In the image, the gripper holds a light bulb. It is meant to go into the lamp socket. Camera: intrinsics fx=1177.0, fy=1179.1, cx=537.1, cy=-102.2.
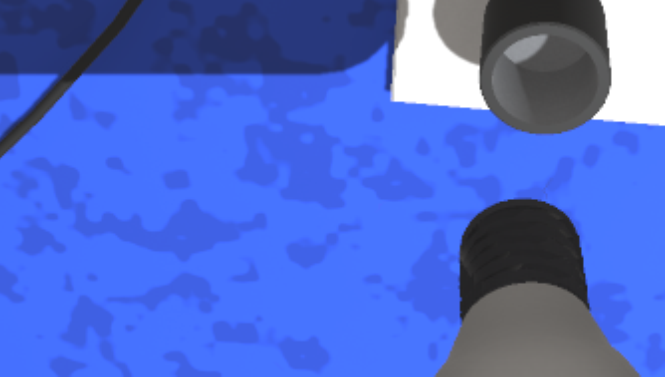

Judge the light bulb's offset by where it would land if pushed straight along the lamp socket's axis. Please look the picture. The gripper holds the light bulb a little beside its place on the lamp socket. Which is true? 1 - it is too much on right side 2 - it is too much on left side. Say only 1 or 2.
2
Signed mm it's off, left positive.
3.8 mm
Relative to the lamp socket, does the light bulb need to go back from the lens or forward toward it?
Forward toward the lens, 0.6 mm.
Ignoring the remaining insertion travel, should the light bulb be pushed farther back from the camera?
No.
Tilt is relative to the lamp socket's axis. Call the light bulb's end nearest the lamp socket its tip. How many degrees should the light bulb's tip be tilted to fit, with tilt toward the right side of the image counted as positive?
4°
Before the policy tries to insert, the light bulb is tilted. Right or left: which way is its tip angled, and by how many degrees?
Left, 4 degrees
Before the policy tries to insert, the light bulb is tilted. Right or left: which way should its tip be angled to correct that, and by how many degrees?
Right, 4 degrees
